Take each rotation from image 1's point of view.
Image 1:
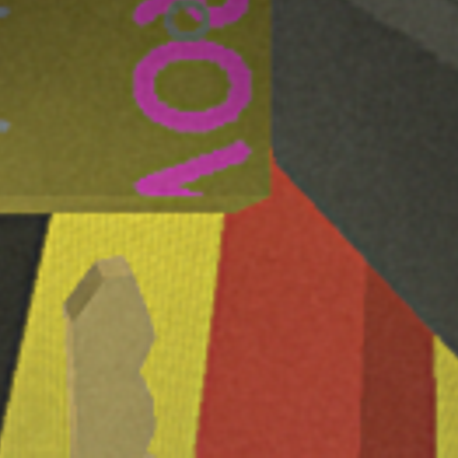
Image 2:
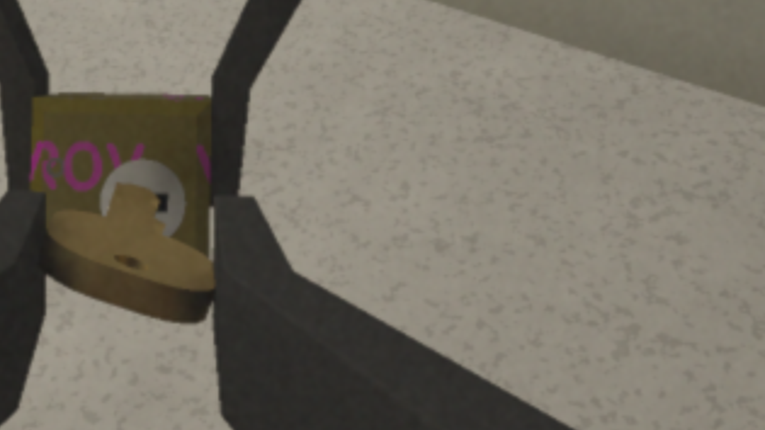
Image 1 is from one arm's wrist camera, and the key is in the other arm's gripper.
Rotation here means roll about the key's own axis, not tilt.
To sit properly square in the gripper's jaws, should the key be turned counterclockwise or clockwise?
Clockwise
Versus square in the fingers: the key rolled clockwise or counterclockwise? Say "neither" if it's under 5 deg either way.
Counterclockwise
